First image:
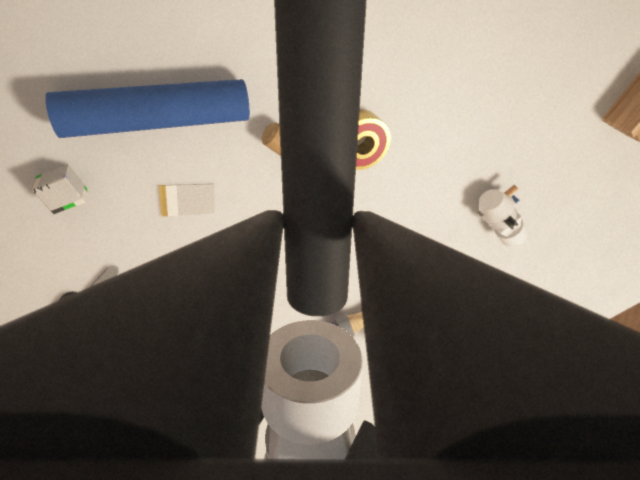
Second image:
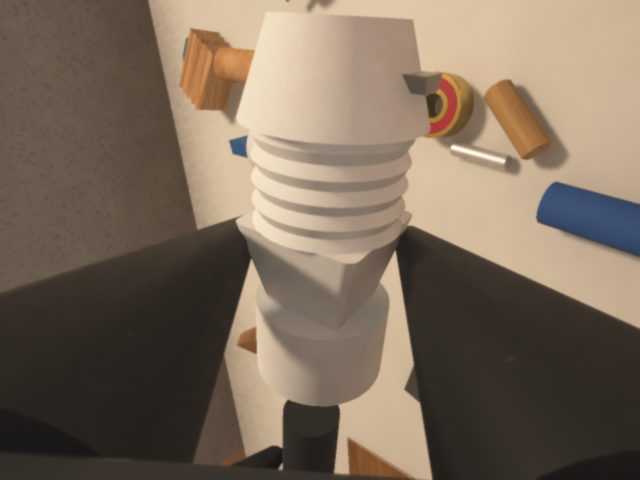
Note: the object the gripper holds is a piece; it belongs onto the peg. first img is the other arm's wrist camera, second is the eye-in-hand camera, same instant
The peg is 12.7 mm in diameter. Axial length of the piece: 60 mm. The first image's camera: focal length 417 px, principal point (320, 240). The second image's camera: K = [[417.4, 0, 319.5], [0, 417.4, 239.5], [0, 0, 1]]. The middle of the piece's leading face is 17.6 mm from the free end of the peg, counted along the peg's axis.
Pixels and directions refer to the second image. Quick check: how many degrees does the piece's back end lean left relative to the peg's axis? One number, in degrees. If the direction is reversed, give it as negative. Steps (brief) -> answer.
Leading end at (319, 357)
50 mm back along its center line: (334, 93)
If it were straight, that would be at (334, 93)
The difference has a component of 0.0 px right
At about 7.04 px/mm, that's 0.0 / 7.04 = 0.0 mm
Its back end leans asin(0.0 / 50) = 0° that way
Answer: 0

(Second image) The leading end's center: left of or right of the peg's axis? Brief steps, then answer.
Leading end at (319, 357), peg at (311, 411)
Gap along the axis ≈ 17.6 mm
Pushed straight on, it lands at (315, 417)
Its miss has a component of 4.1 px right
Scale that way ≈ 4.55 px/mm
Offset = 4.1 / 4.55 = 0.9 mm
Answer: Right

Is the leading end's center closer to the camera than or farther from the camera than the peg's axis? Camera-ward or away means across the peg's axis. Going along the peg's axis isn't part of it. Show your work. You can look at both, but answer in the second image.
The second image: leading end at (319, 357), peg at (311, 411)
The first image: leading end at (310, 356), peg at (317, 295)
Let g be the gap along the axis, d the offset away from the second image's camera, and s the offset to the right in the second image
s ≈ 0.9 mm
In the second image it looks 10.0 mm out along the axis: 0.64 g + 0.77 d - 0.01 s = 10.0
In the first image it looks 13.9 mm out along the axis: 0.76 g - 0.59 d - 0.29 s = 13.9
Solving: g = 17.5 mm, d = -1.5 mm
Answer: Closer
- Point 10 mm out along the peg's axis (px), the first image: (317, 329)
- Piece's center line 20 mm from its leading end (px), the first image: (310, 410)
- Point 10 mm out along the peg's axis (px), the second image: (313, 378)
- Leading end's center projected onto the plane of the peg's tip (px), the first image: (309, 298)
